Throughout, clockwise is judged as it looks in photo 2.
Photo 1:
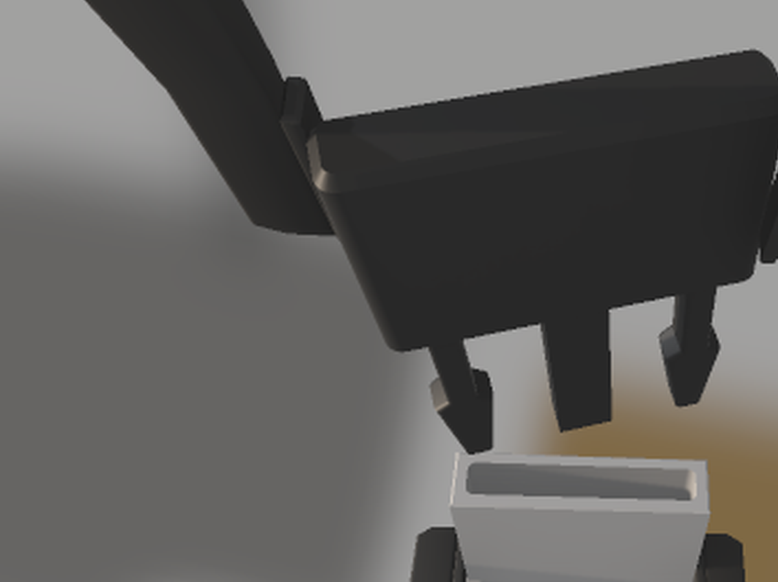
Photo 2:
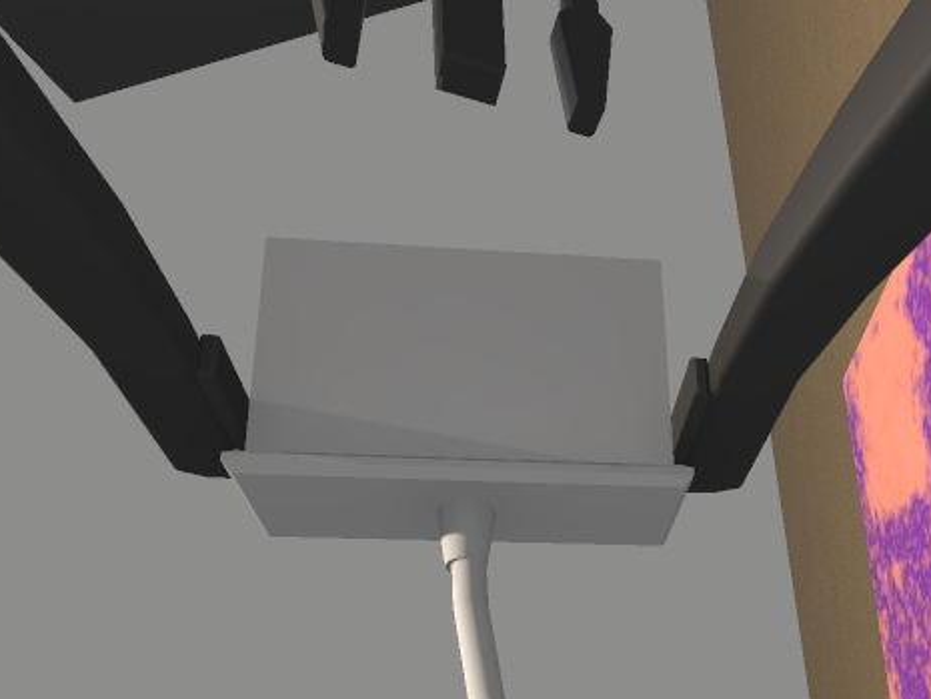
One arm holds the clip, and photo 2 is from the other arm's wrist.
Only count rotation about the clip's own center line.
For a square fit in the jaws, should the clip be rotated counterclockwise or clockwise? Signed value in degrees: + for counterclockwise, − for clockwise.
+15

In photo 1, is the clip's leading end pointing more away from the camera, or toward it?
away

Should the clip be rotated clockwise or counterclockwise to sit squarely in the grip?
counterclockwise
